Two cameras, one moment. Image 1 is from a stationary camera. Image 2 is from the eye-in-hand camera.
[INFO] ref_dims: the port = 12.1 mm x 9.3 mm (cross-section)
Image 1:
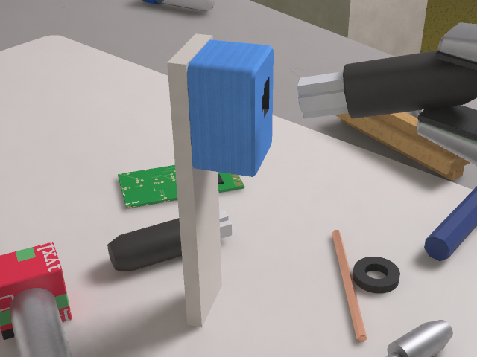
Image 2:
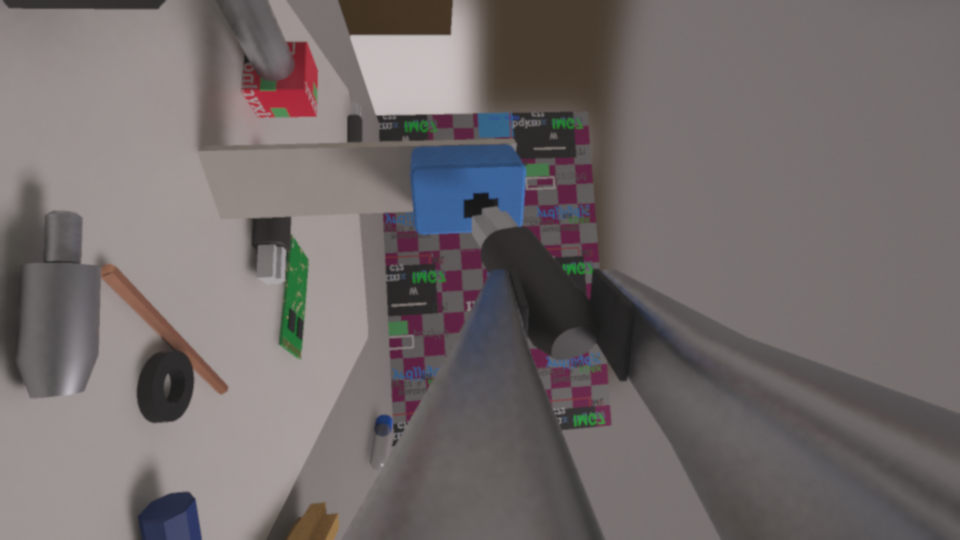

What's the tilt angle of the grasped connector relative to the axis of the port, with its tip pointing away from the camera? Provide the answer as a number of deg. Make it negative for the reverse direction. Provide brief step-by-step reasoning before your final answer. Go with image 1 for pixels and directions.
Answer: If it were straight, the grasped connector would be seen about 80° from end-on
It's seen about 79° from end-on
Its back end leans 80 - 79 = 1° toward the camera, so its tip points away from the camera
So: 1

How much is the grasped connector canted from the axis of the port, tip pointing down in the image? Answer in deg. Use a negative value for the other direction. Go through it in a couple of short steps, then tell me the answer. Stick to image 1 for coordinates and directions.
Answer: Tip at (301, 98)
50 mm back along its center line: (463, 75)
If it were straight, that would be at (462, 116)
The difference has a component of 41.0 px up in the image
At about 3.33 px/mm, that's 41.0 / 3.33 = 12.3 mm
Its back end leans asin(12.3 / 50) = 14° that way, so its tip points down in the image
So: 14

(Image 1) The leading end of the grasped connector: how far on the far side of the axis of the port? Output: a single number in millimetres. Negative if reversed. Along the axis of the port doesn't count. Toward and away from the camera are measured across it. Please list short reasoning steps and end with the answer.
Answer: Image 1: tip at (301, 98), port at (266, 97)
Image 2: tip at (488, 222), port at (480, 208)
Let g be the gap along the axis, d the offset away from image 1's camera, and s the offset downward in image 1
s ≈ -0.9 mm
In image 1 it looks 11.2 mm out along the axis: 0.98 g + 0.22 d = 11.2
In image 2 it looks 1.2 mm across the axis (right is positive): -0.66 d - 0.75 s = 1.2
Solving: g = 11.6 mm, d = -0.8 mm
So: -0.8
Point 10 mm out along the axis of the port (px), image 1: (296, 100)
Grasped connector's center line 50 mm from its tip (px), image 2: (563, 326)
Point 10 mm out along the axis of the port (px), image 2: (484, 221)
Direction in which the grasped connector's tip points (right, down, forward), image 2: [-0.34, -0.58, 0.74]
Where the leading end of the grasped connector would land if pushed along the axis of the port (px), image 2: (484, 207)
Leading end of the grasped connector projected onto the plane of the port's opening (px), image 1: (266, 94)

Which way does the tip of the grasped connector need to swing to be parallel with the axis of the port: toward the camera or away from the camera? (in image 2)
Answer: Away

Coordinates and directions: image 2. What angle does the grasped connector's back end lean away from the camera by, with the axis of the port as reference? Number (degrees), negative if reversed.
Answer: 8
